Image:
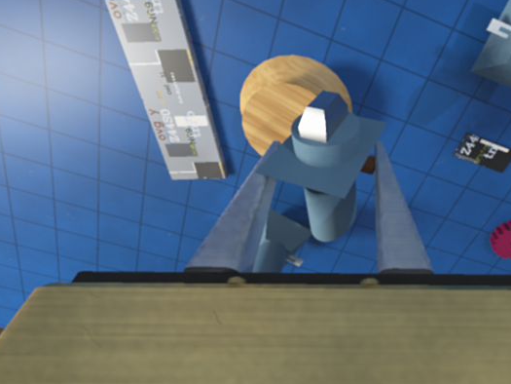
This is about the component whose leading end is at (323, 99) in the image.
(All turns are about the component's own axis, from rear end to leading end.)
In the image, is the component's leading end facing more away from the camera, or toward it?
Toward
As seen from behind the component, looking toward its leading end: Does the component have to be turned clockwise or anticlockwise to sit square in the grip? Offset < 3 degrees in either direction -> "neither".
Clockwise
